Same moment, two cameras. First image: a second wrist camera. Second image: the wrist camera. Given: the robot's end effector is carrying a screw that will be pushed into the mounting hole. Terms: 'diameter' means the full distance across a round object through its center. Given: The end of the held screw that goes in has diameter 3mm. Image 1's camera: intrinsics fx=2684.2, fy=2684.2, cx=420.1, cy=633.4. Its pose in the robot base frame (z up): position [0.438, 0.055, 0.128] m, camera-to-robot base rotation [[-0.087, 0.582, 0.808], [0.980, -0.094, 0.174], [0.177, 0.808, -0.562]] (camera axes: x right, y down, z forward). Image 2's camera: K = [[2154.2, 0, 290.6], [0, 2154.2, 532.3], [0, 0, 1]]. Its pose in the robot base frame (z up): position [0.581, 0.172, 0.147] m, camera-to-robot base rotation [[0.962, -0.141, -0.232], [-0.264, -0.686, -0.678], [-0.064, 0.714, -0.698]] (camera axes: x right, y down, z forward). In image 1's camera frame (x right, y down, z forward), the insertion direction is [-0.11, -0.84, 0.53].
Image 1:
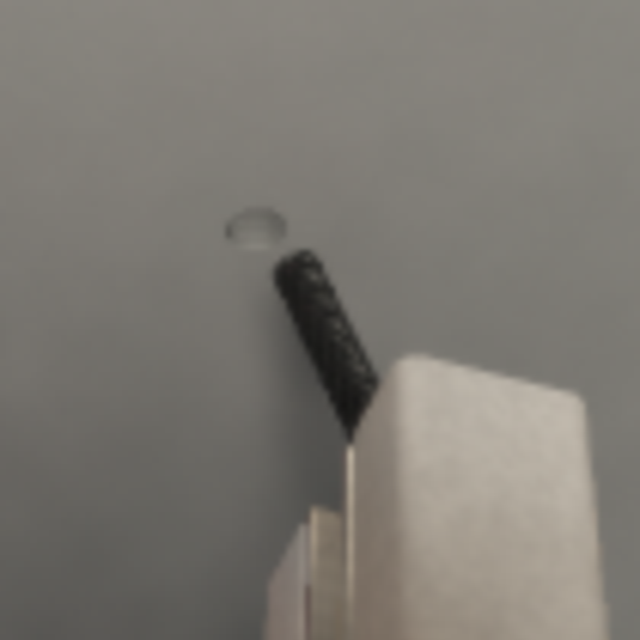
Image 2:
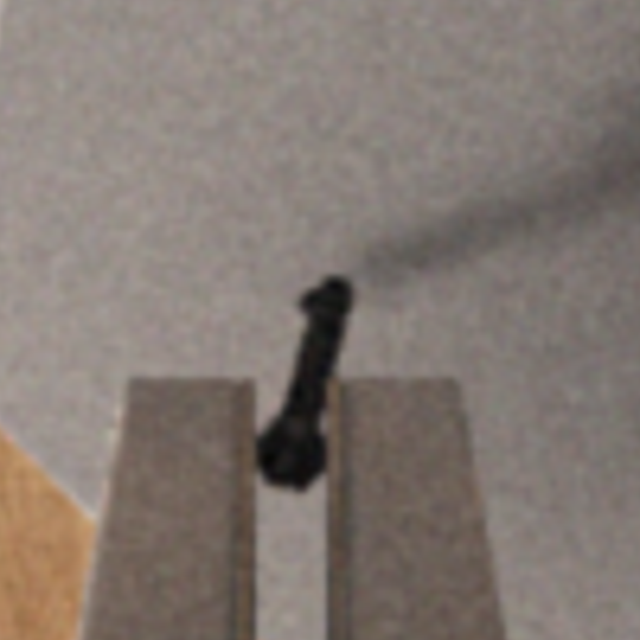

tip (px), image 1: (295, 268)
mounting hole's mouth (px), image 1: (256, 230)
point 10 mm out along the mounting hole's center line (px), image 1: (271, 369)
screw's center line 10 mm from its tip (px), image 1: (354, 391)
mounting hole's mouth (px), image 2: (321, 303)
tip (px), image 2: (335, 291)
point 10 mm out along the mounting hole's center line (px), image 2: (322, 398)
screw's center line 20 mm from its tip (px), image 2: (294, 443)
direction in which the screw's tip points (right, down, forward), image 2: [0.15, -0.59, 0.79]
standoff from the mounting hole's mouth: 1.5 mm
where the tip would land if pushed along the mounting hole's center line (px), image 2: (335, 278)
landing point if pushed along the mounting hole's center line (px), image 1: (293, 248)
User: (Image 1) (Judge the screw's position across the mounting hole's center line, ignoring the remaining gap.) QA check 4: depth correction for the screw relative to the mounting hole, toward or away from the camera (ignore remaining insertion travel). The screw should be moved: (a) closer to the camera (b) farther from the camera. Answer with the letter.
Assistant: a
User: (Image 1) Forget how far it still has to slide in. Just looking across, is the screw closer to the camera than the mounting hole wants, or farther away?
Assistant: farther away
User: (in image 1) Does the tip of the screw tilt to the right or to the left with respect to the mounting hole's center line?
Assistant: left
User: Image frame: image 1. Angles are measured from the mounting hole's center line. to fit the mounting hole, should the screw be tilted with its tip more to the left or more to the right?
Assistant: right
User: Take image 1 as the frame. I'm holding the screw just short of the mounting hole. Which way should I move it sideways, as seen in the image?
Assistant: Left.
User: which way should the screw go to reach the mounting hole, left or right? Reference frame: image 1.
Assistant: left
